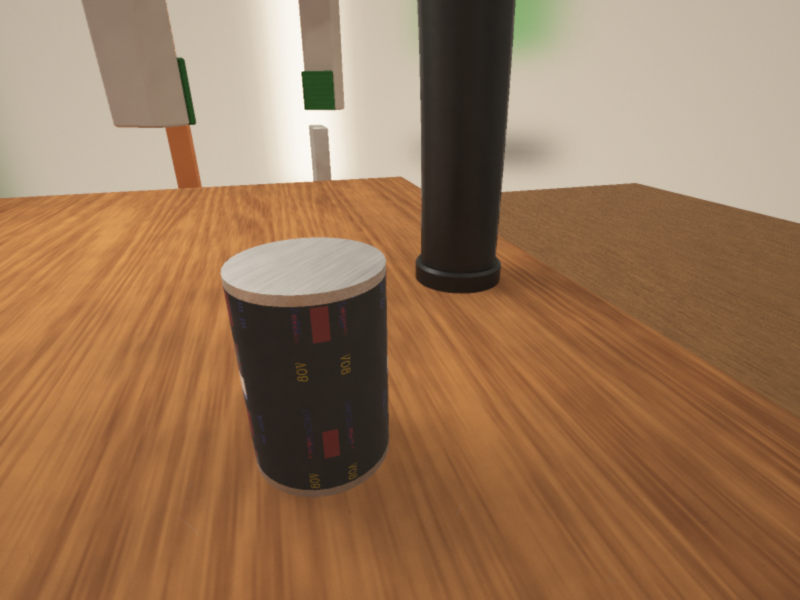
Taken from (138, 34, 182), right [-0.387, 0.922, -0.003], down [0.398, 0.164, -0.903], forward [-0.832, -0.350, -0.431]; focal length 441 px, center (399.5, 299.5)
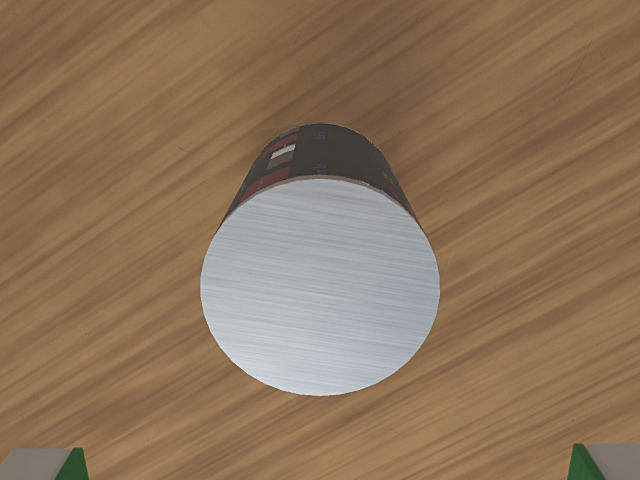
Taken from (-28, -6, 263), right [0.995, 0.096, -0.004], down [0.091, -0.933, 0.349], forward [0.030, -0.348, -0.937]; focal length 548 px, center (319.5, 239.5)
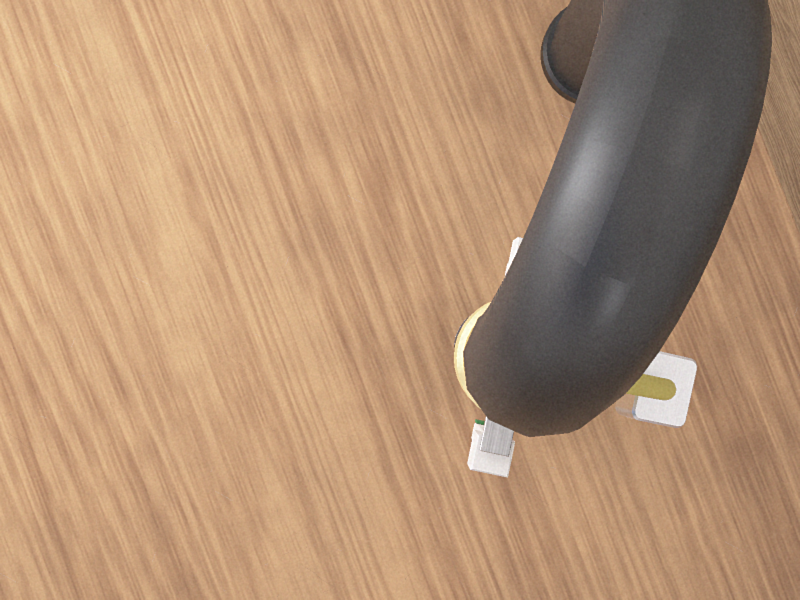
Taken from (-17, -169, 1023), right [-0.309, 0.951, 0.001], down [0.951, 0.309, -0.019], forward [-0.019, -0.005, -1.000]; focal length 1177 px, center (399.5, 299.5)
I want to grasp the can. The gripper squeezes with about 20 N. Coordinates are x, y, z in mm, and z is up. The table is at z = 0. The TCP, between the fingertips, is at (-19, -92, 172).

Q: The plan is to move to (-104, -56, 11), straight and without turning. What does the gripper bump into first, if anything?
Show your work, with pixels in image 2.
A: Path of the gripper's tip: (327, 475) to (146, 135)
Height above the table: 172 mm to 11 mm
After 72 mm, a finger hits the can at (433, 294).
Answer: The can

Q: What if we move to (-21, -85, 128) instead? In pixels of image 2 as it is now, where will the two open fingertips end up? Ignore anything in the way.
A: (144, 338) and (500, 335)

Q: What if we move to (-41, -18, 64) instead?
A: (137, 71) and (425, 67)
